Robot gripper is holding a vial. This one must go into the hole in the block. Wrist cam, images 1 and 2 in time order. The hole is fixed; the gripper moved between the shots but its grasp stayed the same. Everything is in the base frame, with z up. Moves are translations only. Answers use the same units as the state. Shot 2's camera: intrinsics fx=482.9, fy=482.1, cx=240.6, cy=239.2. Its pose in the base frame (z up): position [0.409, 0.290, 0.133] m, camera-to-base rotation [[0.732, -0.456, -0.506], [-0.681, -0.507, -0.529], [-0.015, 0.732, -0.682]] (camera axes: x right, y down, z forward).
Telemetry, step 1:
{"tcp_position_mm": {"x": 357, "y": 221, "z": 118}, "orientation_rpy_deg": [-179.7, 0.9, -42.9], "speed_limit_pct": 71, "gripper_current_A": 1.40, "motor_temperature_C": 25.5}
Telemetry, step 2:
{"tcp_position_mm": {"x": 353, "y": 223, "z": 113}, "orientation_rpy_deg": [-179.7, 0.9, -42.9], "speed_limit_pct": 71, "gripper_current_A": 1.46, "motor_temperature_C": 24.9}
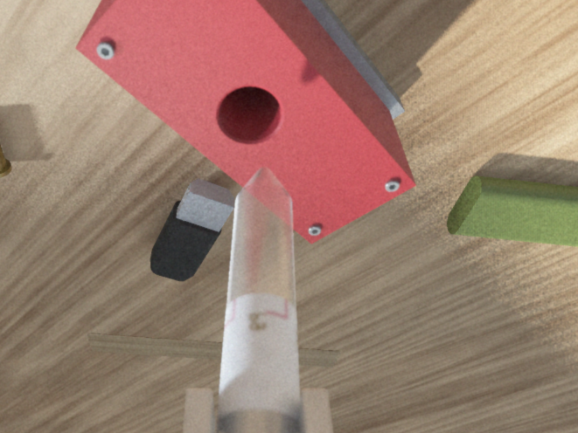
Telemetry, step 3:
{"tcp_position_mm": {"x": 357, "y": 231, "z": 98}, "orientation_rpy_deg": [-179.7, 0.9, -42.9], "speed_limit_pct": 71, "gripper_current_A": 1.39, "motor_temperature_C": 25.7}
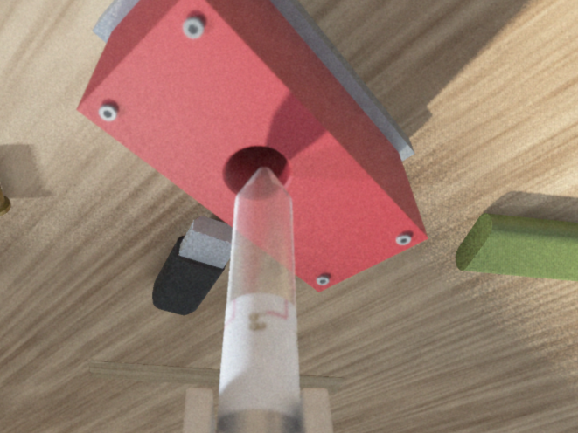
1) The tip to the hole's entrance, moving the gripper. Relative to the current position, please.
{"x": -2, "y": 1, "z": 0}

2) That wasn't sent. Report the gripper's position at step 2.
{"x": 353, "y": 223, "z": 113}

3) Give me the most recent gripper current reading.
1.39 A
